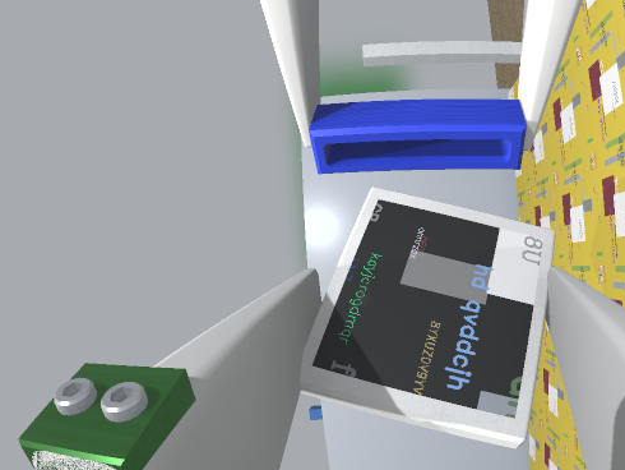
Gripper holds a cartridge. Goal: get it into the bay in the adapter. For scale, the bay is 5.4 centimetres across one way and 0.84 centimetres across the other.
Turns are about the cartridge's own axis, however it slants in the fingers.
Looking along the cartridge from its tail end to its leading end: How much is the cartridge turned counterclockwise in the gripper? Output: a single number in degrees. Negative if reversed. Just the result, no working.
-5
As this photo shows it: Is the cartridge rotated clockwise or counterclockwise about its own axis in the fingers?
clockwise
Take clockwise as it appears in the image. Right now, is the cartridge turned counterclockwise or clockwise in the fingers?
clockwise
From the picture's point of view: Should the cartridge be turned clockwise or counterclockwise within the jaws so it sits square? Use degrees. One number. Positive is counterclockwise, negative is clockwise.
5
